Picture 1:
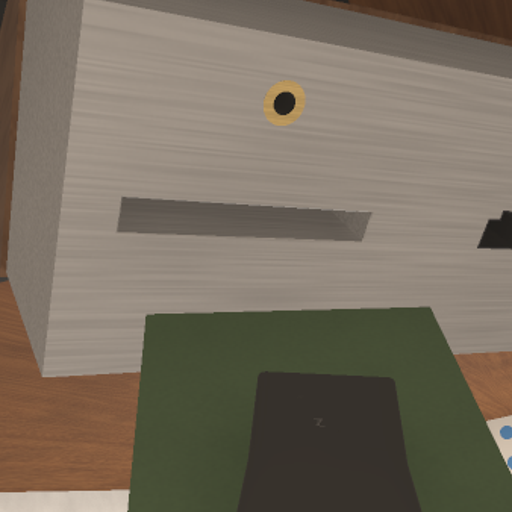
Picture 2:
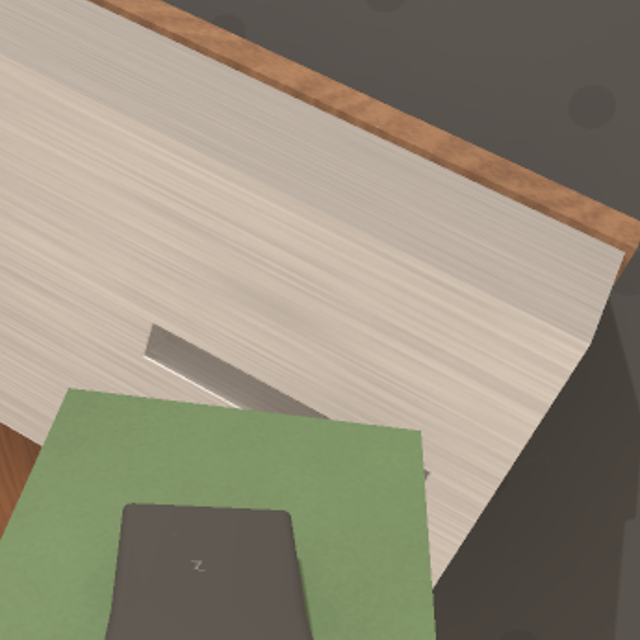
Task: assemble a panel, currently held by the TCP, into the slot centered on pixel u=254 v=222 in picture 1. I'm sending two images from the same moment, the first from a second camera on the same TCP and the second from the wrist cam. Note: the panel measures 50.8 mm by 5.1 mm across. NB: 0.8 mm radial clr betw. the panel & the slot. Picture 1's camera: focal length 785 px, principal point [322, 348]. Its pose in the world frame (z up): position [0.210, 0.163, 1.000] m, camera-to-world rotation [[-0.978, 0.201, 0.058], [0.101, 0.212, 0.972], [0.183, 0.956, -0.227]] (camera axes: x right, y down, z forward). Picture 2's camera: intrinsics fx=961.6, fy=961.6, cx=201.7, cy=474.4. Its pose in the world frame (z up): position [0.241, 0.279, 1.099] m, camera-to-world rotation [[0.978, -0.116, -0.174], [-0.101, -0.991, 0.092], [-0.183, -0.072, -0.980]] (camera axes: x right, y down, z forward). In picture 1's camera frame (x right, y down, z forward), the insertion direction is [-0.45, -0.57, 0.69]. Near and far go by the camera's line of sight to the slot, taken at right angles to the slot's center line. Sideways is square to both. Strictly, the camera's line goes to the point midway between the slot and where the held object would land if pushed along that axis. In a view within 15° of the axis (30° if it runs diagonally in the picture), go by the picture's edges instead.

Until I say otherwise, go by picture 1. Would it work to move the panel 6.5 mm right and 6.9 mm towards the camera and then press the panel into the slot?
Not yet. Tilt the panel's rear end 14° right and 14° away from the camera, pivoting on its leading end. Roll it 13° clockwise, as seen from its rear end. Then make that move, and guide it straight in.
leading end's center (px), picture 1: [291, 322]
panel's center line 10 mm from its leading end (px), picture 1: [297, 353]
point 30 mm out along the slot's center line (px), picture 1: [325, 304]
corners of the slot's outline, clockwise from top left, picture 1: [122, 197], [372, 213], [362, 242], [117, 232]
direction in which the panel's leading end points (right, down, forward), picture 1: [-0.14, -0.55, 0.82]
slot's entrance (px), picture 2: [279, 411]
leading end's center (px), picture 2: [241, 422]
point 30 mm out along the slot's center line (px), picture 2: [198, 503]
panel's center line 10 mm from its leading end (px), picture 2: [233, 464]
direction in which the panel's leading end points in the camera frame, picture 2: [0.14, -0.62, 0.78]
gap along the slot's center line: 20.8 mm
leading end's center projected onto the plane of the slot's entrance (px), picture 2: [295, 365]
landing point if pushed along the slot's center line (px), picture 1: [247, 265]
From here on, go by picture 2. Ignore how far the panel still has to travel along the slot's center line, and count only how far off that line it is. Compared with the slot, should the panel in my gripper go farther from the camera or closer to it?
It should go farther from the camera.
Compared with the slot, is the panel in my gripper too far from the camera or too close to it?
It's too close to the camera.
